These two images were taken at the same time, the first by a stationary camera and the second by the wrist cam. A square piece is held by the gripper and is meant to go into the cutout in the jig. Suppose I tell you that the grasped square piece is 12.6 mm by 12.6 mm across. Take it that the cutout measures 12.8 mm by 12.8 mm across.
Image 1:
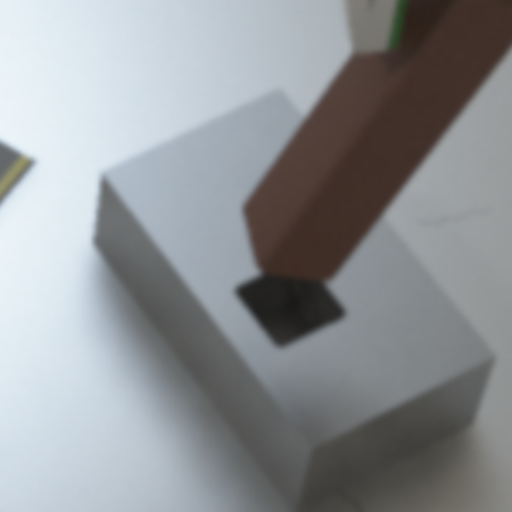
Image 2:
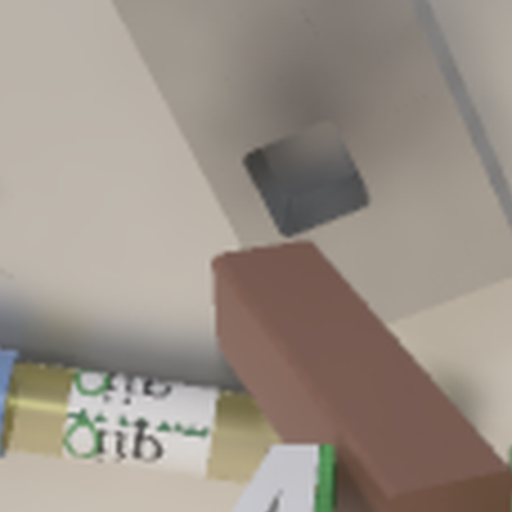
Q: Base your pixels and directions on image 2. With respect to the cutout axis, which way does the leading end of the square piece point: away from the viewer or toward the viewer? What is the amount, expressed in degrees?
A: 5° away
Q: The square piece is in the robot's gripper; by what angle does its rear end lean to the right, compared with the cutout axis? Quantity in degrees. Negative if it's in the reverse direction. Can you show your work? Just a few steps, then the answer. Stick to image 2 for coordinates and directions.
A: Leading end at (265, 295)
30 mm back along its center line: (353, 409)
If it were straight, that would be at (250, 429)
The difference has a component of 100.4 px to the right
At about 9.67 px/mm, that's 100.4 / 9.67 = 10.4 mm
Its rear end leans asin(10.4 / 30) = 20° that way, so its leading end points to the left
So: 20
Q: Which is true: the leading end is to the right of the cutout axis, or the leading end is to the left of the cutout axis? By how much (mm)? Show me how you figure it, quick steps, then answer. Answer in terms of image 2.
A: Leading end at (265, 295), cutout at (307, 180)
Gap along the axis ≈ 22.2 mm
Pushed straight in, it lands at (275, 215)
Its miss has a component of 28.3 px to the left
Scale that way ≈ 7.87 px/mm
Offset = 28.3 / 7.87 = 3.6 mm
So: 3.6 mm left
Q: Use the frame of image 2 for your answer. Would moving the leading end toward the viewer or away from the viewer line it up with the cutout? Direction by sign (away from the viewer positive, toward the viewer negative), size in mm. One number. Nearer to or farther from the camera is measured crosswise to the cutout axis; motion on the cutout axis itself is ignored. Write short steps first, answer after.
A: Image 2: leading end at (265, 295), cutout at (307, 180)
Image 1: leading end at (287, 242), cutout at (290, 302)
Let g be the gap along the axis, d the offset away from image 2's camera, and s the offset to the right in image 2
s ≈ -3.6 mm
In image 2 it looks 13.8 mm out along the axis: 0.41 g + 0.91 d + 0.02 s = 13.8
In image 1 it looks 8.1 mm out along the axis: 0.59 g - 0.79 d + 0.19 s = 8.1
Solving: g = 22.0 mm, d = 5.3 mm
So: -5.3
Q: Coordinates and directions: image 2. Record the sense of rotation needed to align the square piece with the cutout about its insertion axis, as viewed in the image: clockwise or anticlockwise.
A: anticlockwise
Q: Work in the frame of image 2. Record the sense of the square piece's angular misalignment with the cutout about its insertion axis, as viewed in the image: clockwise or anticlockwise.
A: clockwise
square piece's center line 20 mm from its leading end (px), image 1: (354, 153)
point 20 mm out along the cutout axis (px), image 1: (308, 222)
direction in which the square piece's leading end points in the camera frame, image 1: [-0.35, 0.52, 0.78]
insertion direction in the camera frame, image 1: [-0.01, 0.48, 0.87]
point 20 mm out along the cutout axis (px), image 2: (301, 249)
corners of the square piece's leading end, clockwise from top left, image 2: (211, 254), (314, 237), (318, 334), (217, 352)
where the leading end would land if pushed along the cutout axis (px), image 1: (268, 331)
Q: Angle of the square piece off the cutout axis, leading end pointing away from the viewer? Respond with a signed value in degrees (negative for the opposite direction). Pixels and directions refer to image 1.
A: -10
